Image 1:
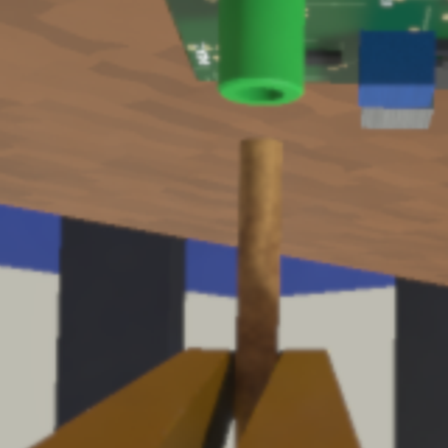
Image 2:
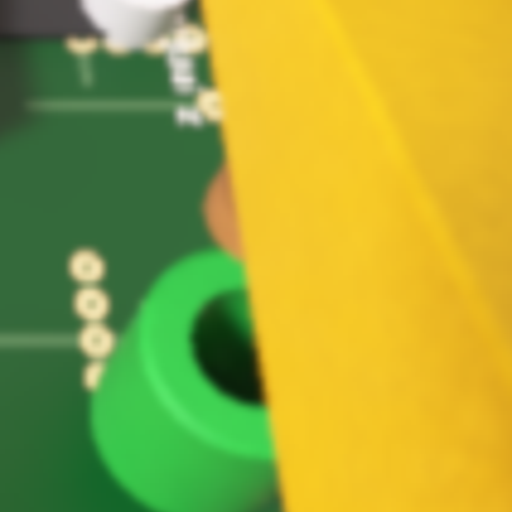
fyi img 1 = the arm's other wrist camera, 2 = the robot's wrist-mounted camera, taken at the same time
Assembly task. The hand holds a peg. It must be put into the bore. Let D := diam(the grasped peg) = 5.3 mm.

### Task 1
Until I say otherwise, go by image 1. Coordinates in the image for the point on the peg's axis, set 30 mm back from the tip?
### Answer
(256, 388)
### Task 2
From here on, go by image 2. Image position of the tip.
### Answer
(264, 215)
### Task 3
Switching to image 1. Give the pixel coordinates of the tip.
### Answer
(260, 143)
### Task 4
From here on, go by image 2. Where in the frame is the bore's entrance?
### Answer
(252, 347)
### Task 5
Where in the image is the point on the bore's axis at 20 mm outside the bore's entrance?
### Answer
(373, 195)
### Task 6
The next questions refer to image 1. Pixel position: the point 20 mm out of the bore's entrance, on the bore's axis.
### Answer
(257, 261)
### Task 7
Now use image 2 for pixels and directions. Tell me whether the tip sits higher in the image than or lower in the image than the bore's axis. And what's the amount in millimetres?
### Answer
Higher, 4.8 mm
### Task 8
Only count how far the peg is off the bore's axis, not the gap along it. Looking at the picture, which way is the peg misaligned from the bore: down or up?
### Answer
Up
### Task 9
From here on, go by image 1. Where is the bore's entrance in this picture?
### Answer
(260, 94)
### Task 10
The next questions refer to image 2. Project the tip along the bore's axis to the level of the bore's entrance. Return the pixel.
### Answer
(240, 249)
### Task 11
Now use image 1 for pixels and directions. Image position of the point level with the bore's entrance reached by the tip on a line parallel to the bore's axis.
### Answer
(261, 105)
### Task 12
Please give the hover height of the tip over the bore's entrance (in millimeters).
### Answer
4.7 mm
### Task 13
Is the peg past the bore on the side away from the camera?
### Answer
Yes
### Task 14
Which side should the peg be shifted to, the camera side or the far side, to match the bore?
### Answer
The camera side, 4.8 mm.
